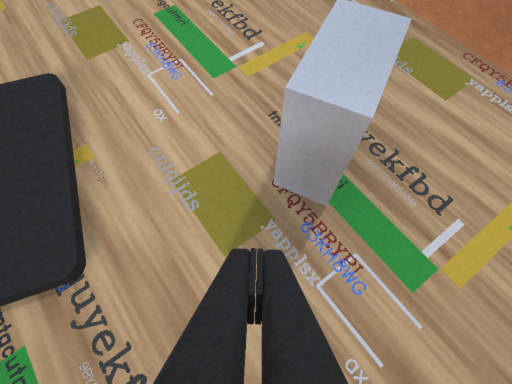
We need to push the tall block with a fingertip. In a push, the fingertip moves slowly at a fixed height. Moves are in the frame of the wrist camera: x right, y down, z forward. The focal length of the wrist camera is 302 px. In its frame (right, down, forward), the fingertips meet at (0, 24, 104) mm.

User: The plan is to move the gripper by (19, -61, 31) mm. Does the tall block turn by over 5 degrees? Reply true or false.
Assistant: true

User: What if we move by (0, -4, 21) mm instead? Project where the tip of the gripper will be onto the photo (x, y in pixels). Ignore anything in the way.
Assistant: (256, 240)

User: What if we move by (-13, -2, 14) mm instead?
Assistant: (222, 249)

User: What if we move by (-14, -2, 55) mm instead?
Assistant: (229, 234)

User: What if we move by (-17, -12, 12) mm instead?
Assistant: (213, 225)

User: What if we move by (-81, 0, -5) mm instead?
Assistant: (9, 266)

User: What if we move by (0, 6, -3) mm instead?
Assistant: (256, 282)

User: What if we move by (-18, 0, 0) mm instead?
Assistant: (205, 262)
